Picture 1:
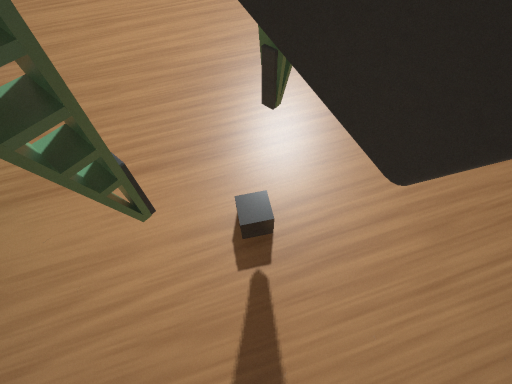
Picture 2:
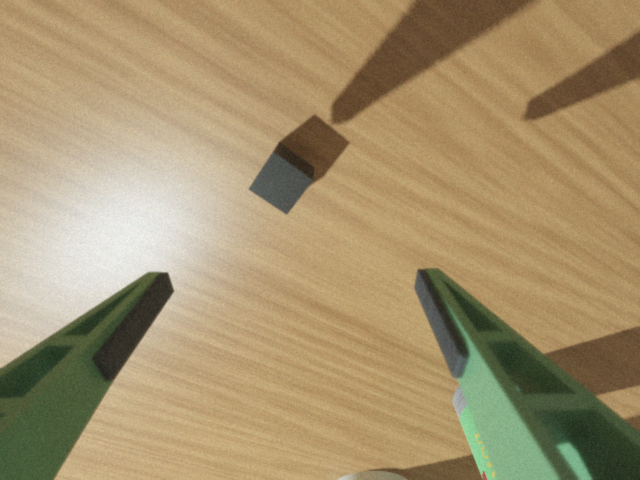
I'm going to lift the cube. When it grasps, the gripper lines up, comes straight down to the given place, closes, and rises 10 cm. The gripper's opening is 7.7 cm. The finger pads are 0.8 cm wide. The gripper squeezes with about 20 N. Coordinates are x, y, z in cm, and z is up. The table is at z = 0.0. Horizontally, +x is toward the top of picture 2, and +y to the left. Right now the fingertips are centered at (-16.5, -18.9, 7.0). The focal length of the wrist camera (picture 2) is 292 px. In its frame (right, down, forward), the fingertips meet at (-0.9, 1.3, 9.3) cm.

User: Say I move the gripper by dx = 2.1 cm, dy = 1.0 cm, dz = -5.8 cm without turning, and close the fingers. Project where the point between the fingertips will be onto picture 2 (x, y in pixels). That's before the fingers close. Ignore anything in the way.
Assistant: (280, 164)

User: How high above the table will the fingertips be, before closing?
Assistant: 1.2 cm

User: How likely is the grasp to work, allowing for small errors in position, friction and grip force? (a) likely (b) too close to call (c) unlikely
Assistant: b
